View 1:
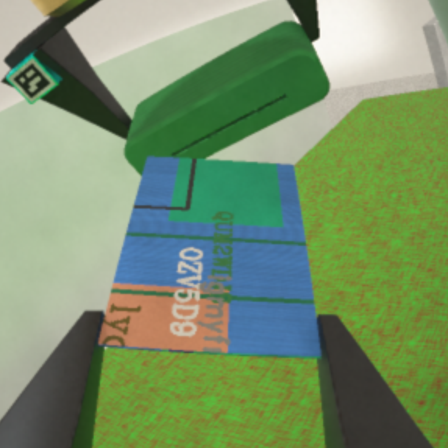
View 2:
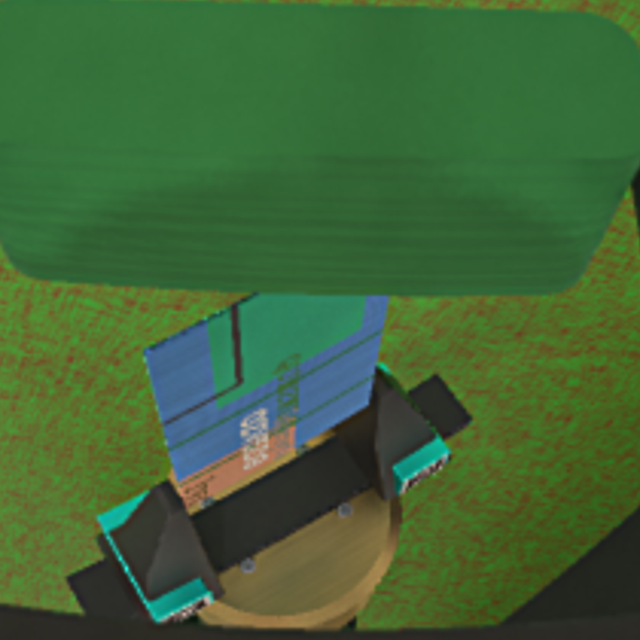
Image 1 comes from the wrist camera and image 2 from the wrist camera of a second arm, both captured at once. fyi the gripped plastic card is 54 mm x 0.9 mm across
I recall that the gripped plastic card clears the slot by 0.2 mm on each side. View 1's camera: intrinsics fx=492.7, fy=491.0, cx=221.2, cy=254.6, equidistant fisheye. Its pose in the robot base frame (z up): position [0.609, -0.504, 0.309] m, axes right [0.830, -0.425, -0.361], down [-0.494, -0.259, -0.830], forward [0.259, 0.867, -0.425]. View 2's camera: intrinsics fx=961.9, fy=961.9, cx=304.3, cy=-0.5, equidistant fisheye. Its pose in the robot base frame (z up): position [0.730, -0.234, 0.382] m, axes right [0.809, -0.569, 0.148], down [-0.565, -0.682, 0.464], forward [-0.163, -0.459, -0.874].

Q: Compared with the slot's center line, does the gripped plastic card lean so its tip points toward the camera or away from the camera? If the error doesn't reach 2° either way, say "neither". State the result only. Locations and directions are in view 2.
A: Away
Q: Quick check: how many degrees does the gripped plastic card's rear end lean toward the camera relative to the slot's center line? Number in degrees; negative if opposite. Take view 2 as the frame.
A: 4
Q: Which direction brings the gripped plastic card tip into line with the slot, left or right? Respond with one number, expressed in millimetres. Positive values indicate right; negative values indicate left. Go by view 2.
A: 3
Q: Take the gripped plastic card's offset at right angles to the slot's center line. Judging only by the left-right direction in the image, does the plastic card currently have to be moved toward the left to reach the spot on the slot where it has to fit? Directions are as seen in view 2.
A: No
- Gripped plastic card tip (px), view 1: (220,160)
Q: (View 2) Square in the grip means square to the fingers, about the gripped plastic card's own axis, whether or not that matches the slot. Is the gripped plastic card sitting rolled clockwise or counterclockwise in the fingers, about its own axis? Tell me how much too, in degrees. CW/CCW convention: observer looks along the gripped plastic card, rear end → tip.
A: Clockwise, 1°
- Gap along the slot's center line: 22 mm
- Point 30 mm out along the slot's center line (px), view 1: (228,169)
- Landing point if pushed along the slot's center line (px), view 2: (279,213)
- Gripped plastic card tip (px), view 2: (279,281)
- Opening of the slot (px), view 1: (227,126)
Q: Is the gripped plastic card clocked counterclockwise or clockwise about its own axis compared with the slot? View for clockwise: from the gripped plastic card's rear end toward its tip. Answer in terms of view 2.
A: Clockwise
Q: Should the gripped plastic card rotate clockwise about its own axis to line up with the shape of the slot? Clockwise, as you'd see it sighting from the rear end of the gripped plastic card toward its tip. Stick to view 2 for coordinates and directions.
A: No
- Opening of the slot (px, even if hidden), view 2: (299,212)
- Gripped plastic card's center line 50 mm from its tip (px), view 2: (278,398)
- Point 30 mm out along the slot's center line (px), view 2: (296,299)
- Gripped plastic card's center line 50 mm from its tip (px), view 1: (215,251)
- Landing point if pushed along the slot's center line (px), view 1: (220,129)
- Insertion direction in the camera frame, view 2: [0.02, -0.70, -0.71]
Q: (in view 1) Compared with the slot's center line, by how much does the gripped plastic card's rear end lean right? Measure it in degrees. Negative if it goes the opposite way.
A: -2
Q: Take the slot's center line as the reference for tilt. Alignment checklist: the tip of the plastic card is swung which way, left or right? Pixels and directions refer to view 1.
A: right
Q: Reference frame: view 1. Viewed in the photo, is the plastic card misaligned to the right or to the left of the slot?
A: Left
